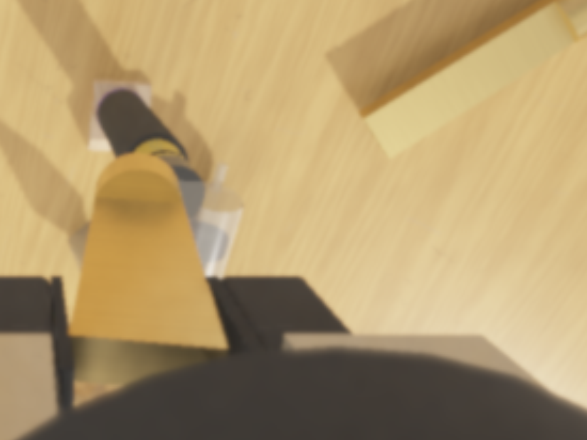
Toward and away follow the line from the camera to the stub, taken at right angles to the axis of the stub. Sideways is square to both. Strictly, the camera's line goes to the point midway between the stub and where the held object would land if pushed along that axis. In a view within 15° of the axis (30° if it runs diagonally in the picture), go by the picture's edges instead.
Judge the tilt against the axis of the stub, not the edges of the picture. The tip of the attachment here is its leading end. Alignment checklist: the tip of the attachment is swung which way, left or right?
right

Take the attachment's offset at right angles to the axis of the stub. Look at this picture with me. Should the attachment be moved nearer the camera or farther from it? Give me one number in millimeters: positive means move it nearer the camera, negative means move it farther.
-8.5 mm

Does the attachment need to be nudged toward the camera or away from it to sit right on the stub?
Away from it

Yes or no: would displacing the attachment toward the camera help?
No

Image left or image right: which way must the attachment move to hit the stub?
Image right

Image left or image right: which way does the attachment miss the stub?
Image left
